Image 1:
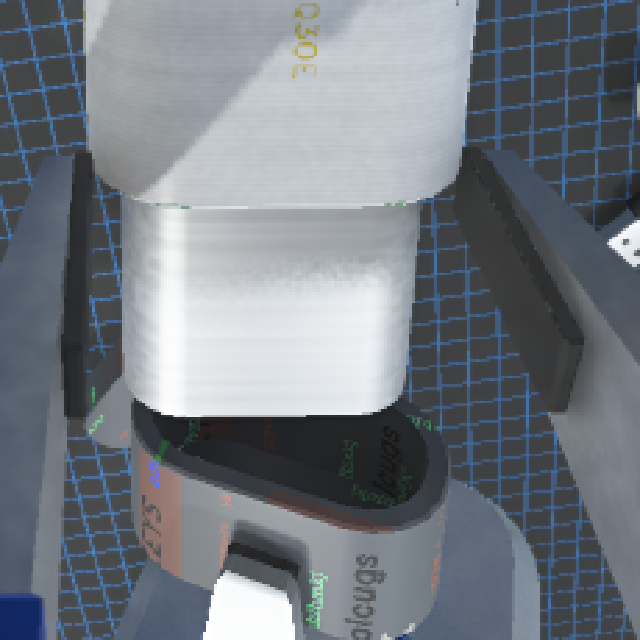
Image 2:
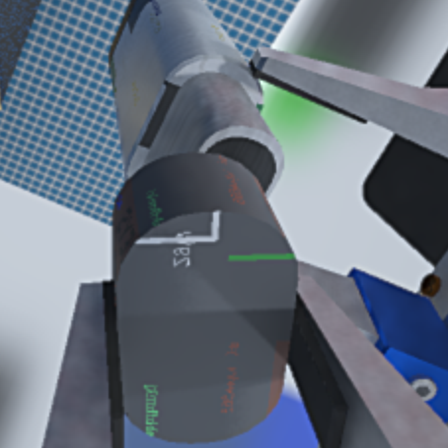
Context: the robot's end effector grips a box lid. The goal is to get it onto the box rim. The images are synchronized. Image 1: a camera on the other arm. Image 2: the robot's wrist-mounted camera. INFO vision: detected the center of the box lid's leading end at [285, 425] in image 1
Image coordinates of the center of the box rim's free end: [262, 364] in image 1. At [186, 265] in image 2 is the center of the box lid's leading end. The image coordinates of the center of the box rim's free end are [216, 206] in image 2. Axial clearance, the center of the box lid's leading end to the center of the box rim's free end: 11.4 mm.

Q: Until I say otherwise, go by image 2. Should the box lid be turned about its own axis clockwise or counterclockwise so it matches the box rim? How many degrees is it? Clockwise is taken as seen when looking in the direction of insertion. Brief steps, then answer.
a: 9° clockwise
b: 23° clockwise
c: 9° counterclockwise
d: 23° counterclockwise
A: Across its leading end, its midline runs from [111, 267] to [260, 263]
Matched to the box rim, that would run from [117, 242] to [252, 286]
So it's rolled about 23° counterclockwise
So: b
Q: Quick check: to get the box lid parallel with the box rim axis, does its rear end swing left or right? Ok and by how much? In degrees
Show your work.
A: Leading end at [186, 265]
10 mm back along its center line: [199, 321]
If it were straight, that would be at [199, 321]
The difference has a component of 0.0 px left
At about 9.43 px/mm, that's 0.0 / 9.43 = 0.0 mm
Its rear end leans asin(0.0 / 10) = 0° that way
So: 0°
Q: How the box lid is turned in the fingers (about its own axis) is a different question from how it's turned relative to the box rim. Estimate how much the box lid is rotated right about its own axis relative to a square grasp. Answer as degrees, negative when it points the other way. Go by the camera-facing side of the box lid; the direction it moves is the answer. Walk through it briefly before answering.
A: Across its leading end, its midline runs from [111, 267] to [260, 263]
Square in the fingers, that would run from [111, 267] to [260, 263]
So it's rolled about 0°
So: 0
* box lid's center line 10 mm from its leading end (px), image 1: [281, 507]
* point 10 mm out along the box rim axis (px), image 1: [258, 455]
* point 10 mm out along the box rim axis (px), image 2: [231, 249]
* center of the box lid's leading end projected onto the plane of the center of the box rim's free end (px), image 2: [173, 215]
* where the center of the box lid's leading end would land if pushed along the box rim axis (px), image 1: [289, 326]
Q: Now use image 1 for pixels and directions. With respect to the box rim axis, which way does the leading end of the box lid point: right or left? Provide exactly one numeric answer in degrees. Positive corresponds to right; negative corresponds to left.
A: 0
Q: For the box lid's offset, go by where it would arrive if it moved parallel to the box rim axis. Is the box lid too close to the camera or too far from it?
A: Too far
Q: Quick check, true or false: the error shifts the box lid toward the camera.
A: False
